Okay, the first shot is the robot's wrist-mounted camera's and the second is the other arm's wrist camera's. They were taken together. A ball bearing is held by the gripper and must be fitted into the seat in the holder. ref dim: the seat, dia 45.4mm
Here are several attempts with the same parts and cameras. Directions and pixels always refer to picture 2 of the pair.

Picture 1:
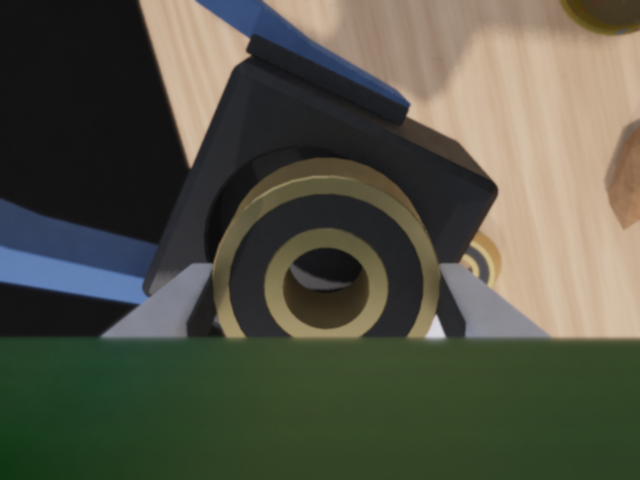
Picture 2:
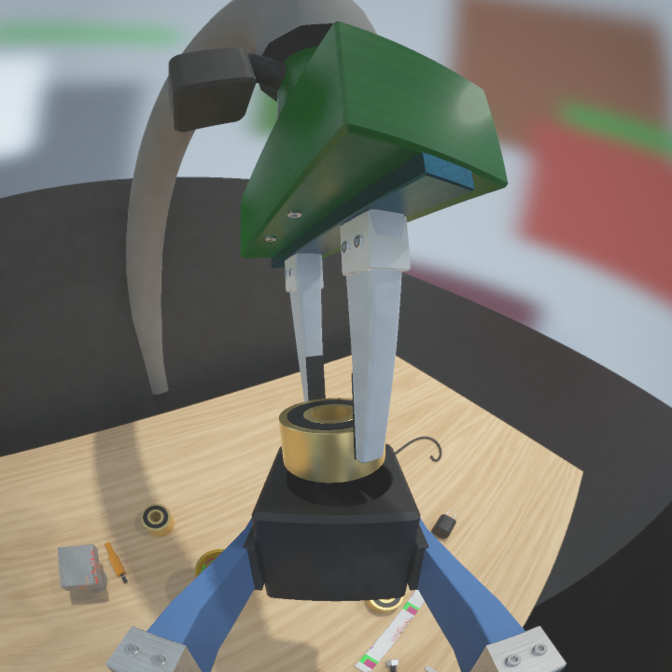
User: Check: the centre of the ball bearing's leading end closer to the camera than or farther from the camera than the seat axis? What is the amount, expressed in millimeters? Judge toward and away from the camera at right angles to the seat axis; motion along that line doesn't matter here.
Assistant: 4.7 mm farther
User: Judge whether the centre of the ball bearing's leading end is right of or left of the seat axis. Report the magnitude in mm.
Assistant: 2.0 mm left
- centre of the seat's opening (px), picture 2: x=338, y=475
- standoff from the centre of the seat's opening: 7.6 mm

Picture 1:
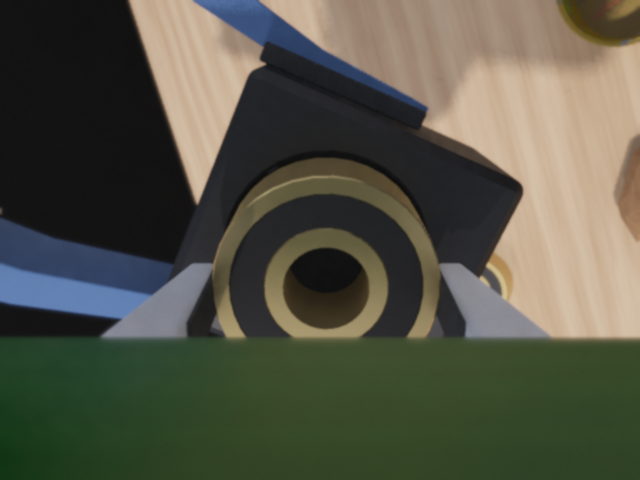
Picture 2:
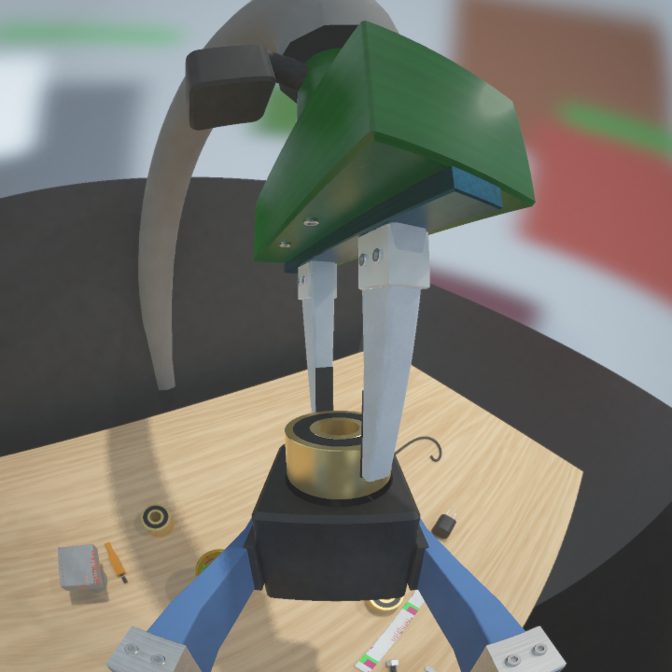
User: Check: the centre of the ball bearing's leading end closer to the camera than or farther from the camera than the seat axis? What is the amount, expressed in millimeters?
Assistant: 0.0 mm
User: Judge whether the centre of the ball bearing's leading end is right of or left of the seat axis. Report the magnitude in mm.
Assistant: 0.1 mm right
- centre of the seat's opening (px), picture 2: x=338, y=475
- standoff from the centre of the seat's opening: 2.7 mm

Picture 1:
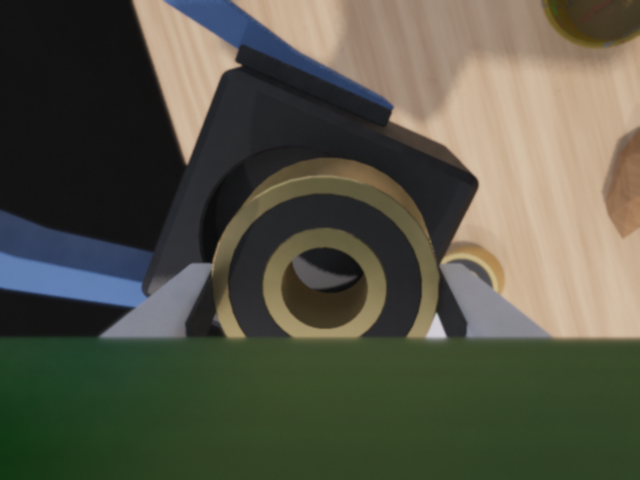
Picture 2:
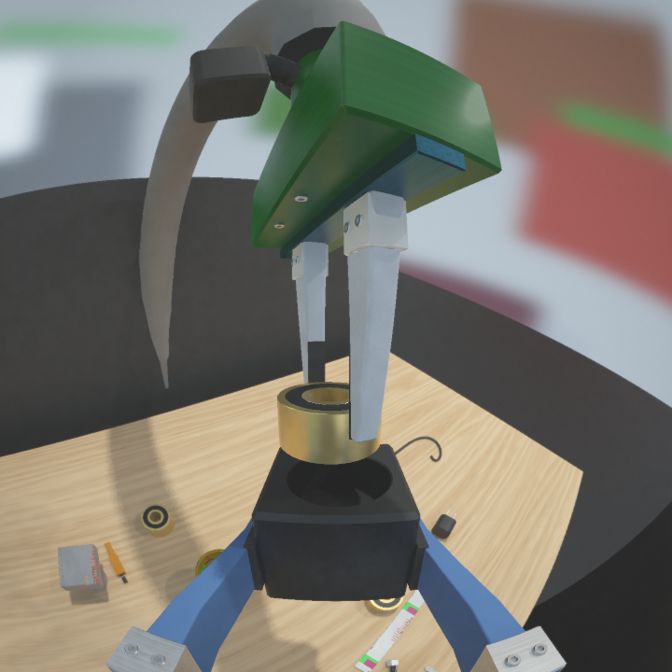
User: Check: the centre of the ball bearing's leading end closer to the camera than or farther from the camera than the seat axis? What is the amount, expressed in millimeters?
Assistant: 7.7 mm farther
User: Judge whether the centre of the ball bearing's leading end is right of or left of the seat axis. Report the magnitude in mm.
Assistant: 4.0 mm left
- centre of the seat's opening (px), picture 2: x=338, y=475
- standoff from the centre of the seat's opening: 14.6 mm

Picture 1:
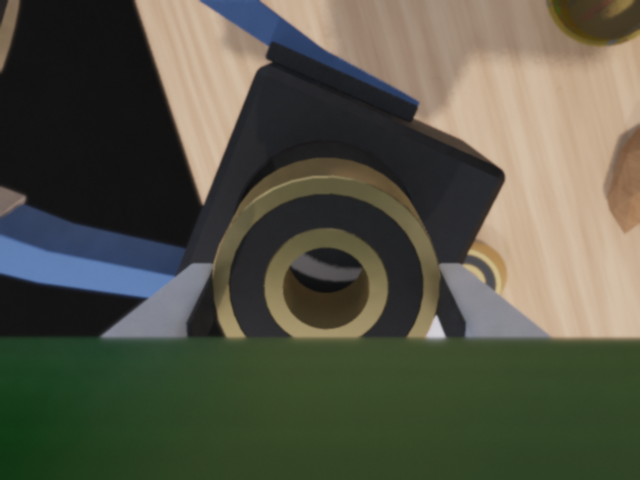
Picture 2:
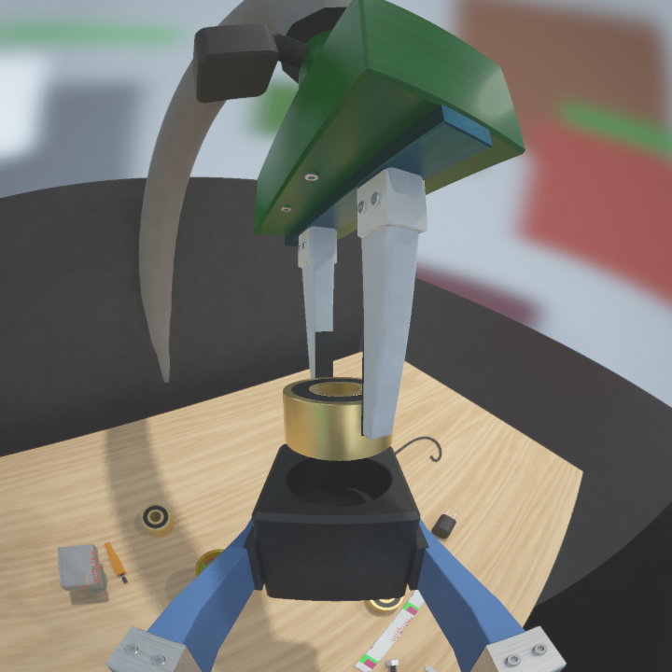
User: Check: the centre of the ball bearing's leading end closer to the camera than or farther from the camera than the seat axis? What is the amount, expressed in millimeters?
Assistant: 0.0 mm
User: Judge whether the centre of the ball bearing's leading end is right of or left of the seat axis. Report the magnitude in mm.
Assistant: 0.0 mm
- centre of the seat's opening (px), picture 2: x=338, y=475
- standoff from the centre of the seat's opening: 19.4 mm
